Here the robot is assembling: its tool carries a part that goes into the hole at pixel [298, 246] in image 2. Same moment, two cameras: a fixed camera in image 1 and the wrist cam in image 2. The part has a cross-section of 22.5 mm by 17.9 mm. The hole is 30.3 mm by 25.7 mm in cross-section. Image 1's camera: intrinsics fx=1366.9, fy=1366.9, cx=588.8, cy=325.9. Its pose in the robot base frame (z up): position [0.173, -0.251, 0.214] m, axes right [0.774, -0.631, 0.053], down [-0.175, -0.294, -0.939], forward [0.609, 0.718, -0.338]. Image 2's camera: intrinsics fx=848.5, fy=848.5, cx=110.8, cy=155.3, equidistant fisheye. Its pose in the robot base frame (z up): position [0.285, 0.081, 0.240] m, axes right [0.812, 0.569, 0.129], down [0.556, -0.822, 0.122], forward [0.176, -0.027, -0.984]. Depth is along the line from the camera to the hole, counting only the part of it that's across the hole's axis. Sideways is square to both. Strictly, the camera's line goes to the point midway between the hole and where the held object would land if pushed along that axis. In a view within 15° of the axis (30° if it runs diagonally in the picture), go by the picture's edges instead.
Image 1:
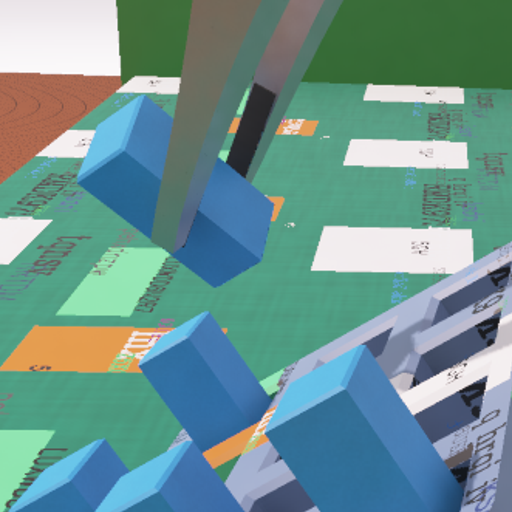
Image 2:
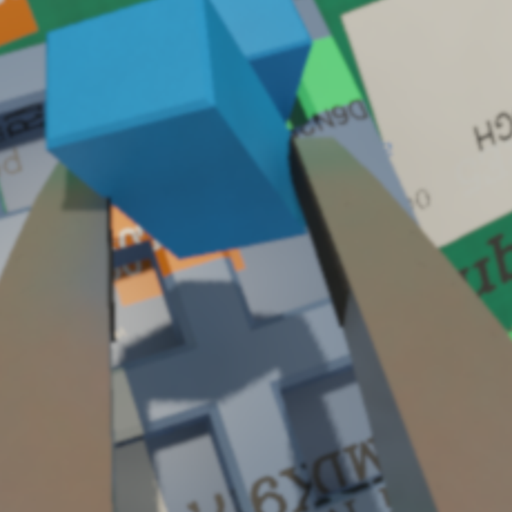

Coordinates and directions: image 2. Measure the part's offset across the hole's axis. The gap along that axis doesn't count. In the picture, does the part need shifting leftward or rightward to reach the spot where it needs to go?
It needs shifting rightward.
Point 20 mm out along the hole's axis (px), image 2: [315, 215]
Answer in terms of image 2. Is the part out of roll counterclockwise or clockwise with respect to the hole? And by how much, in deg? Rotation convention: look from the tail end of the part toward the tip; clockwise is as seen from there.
14° clockwise
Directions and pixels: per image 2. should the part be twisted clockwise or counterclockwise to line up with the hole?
counterclockwise
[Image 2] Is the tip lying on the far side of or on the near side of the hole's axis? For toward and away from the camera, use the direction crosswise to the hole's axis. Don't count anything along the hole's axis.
Near side
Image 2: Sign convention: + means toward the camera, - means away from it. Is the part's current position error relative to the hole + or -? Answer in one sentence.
The error is +.
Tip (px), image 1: [246, 247]
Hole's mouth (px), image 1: [348, 356]
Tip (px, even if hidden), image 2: [238, 200]
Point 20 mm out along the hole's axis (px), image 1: [311, 301]
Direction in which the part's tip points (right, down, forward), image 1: [0.59, 0.55, 0.59]
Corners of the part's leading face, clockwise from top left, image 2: [178, 171], [290, 145], [302, 232], [185, 256]
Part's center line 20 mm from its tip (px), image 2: [198, 153]
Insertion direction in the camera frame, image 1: [0.50, 0.82, 0.29]
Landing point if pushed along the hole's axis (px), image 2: [216, 276]
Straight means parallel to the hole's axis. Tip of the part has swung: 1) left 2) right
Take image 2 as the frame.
2
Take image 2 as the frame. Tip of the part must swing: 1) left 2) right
1
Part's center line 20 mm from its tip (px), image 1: [191, 202]
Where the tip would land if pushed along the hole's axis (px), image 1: [338, 381]
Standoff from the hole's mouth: 45.5 mm
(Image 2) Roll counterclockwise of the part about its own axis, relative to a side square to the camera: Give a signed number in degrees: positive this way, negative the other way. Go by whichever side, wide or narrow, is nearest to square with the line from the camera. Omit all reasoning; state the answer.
-31
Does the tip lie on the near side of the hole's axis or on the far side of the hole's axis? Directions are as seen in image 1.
Near side
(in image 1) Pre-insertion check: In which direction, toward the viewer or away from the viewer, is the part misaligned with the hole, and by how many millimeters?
Toward the viewer, 19.0 mm
